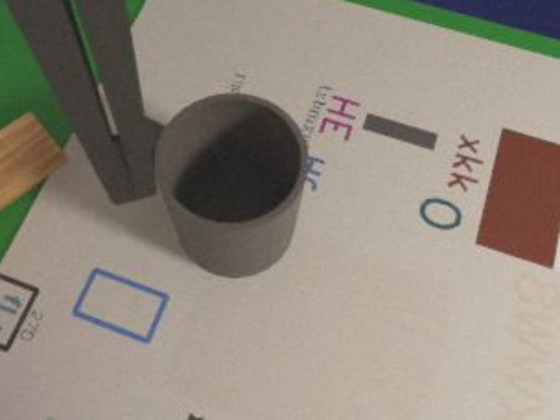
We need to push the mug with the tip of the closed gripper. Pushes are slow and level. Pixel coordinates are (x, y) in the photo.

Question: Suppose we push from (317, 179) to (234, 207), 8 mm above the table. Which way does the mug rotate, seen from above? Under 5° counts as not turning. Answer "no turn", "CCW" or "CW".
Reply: no turn
